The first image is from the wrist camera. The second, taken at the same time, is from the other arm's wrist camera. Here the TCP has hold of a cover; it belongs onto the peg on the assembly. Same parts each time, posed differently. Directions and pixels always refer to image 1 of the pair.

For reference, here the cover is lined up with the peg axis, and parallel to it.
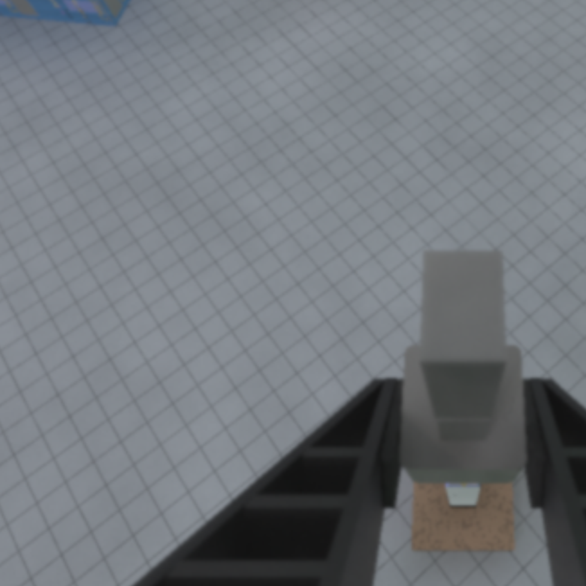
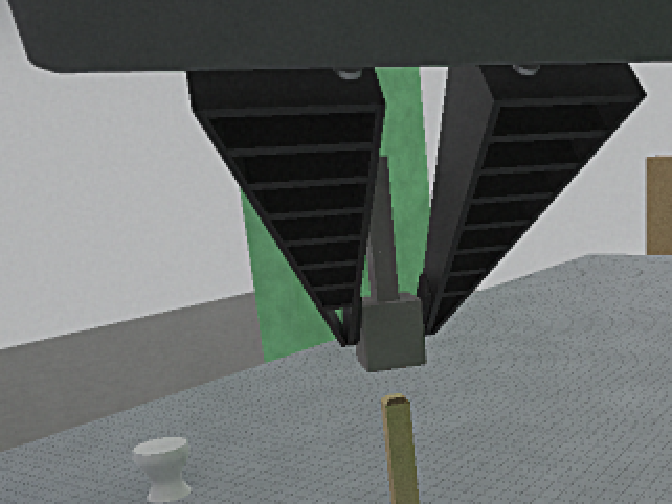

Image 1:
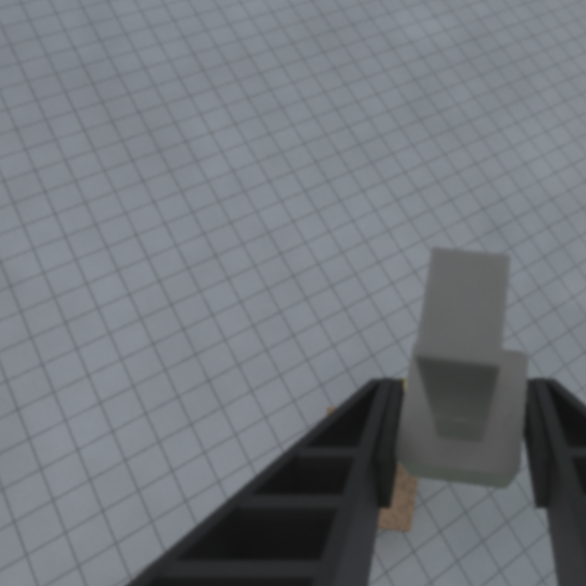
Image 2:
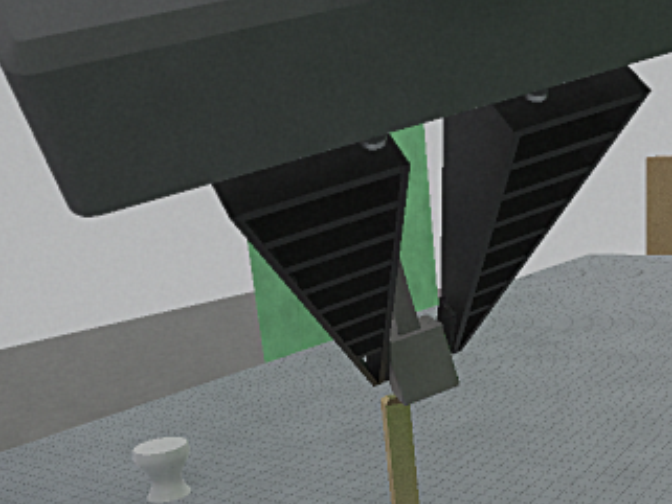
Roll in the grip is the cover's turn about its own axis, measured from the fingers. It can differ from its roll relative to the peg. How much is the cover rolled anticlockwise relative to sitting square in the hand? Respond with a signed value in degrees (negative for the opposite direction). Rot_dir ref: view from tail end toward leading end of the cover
-7
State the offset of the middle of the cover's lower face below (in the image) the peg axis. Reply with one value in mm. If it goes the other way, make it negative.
5.0
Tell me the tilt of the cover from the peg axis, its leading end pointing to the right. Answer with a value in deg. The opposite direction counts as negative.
12
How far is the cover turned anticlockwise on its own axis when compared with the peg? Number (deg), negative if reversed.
0

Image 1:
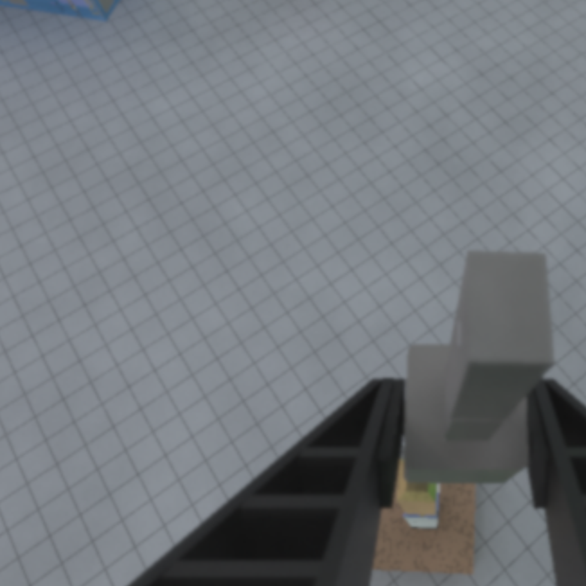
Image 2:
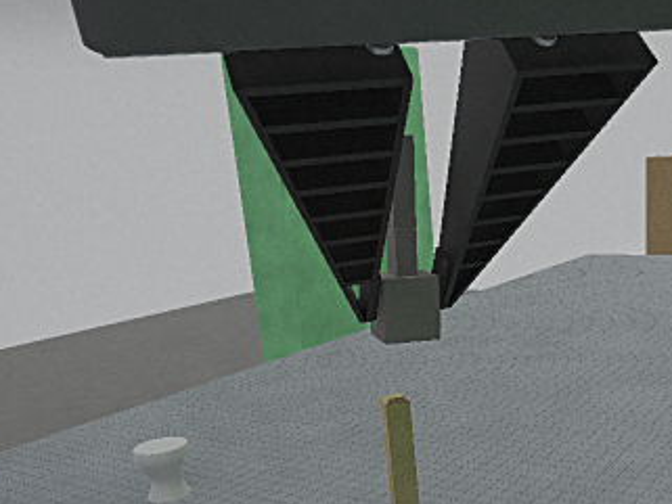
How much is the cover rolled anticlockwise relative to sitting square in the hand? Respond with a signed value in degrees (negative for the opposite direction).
0
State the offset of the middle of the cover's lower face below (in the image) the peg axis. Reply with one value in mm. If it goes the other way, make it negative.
-6.6
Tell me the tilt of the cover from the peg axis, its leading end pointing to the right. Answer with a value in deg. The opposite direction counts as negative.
-3
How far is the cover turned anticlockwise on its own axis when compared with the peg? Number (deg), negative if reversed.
3

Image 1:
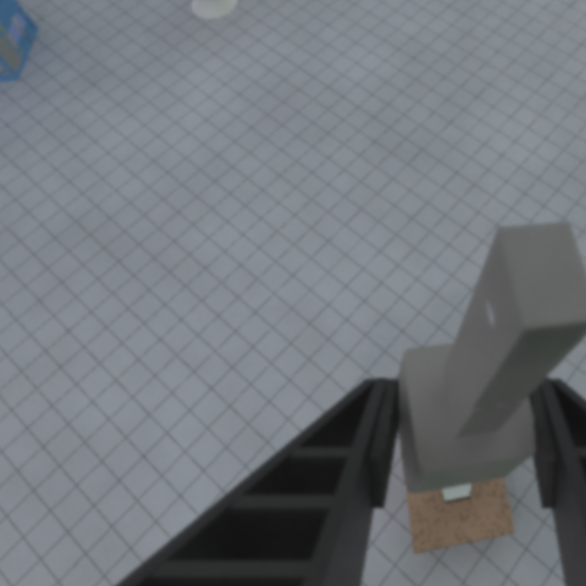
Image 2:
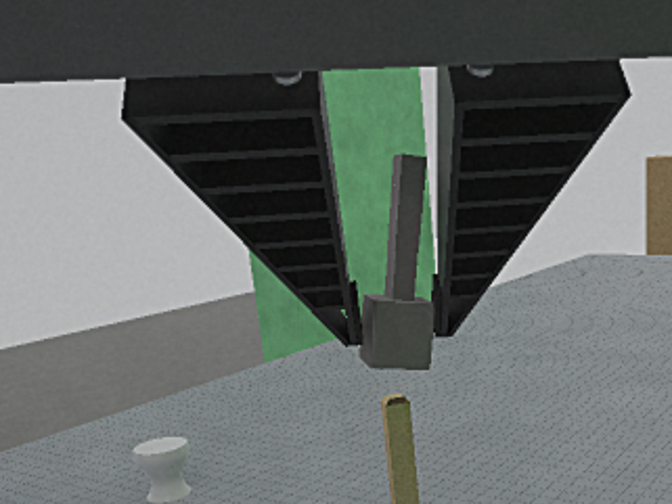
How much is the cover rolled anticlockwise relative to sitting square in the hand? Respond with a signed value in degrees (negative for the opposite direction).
11
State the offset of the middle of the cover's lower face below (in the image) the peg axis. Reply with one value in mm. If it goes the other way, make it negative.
3.8
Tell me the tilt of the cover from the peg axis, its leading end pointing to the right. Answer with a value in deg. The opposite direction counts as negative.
-10
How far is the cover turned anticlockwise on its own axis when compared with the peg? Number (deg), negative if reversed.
0

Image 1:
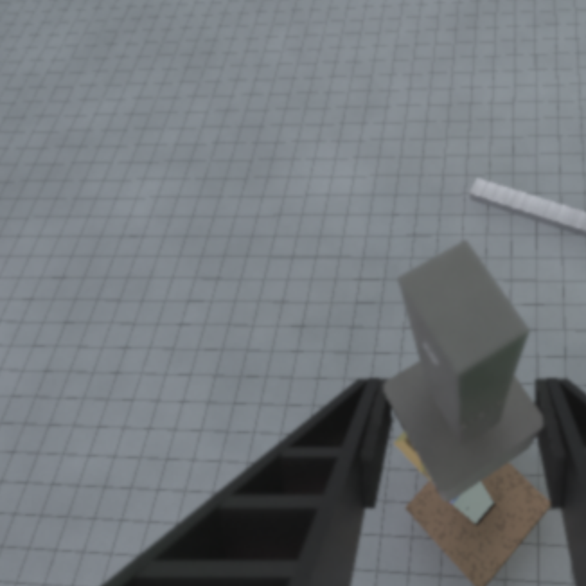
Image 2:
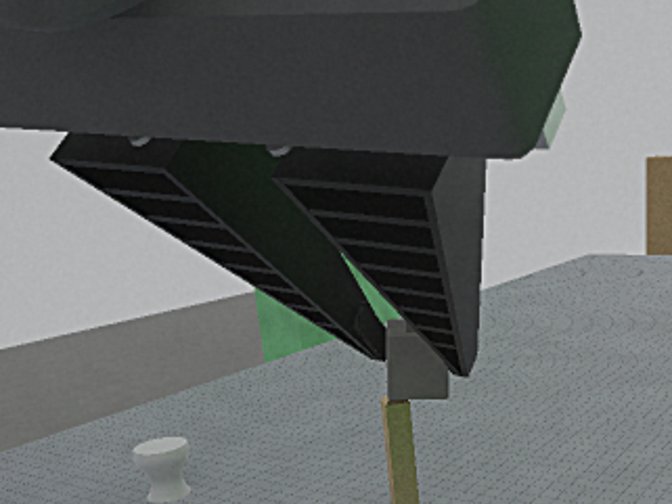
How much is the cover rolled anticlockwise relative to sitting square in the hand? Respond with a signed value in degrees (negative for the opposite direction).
32
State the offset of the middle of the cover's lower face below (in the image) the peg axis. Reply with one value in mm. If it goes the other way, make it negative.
-1.4
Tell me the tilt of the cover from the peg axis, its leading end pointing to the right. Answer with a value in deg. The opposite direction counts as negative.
-6
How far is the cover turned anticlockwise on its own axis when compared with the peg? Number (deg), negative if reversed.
-14

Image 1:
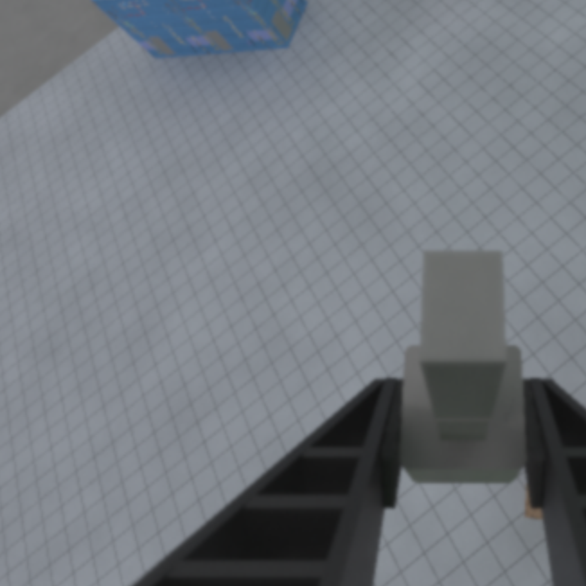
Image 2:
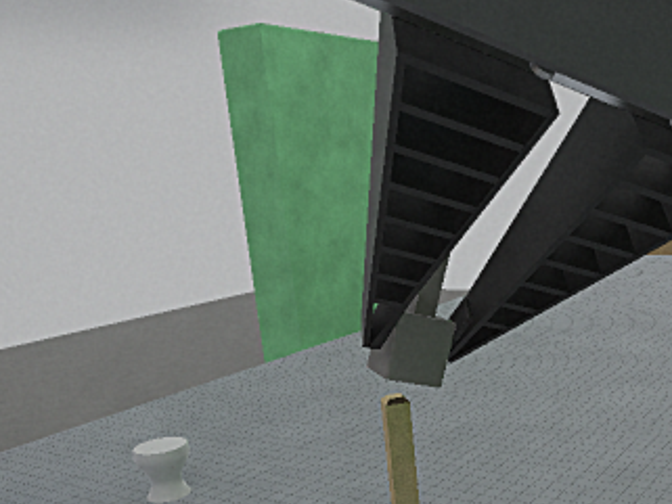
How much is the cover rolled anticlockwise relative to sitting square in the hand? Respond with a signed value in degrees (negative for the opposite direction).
0
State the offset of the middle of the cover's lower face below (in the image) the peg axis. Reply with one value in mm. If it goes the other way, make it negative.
8.1
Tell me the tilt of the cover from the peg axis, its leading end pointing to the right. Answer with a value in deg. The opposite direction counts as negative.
-19
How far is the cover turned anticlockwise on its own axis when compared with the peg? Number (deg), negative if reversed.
7
